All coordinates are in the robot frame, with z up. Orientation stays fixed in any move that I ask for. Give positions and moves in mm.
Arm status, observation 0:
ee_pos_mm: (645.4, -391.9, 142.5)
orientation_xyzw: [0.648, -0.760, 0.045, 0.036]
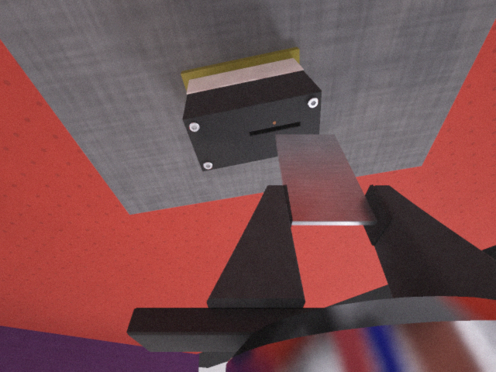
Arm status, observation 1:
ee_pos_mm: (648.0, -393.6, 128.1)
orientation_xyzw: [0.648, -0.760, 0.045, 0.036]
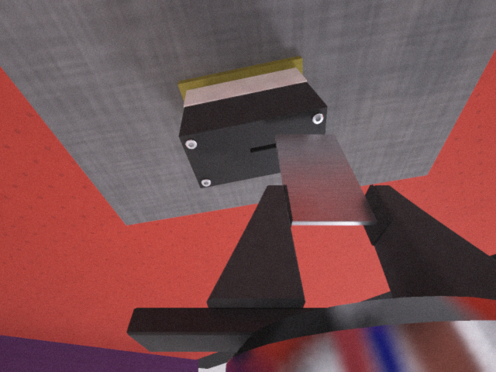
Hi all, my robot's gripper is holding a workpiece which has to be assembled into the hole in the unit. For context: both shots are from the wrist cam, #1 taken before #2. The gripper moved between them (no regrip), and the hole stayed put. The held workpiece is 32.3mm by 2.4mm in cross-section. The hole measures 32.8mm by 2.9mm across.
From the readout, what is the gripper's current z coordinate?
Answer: 128.1 mm

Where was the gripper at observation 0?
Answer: (645.4, -391.9, 142.5)

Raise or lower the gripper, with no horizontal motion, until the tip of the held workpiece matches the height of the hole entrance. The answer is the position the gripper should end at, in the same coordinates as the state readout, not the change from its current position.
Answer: (648.0, -393.6, 120.2)

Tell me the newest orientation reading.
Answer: [0.648, -0.760, 0.045, 0.036]
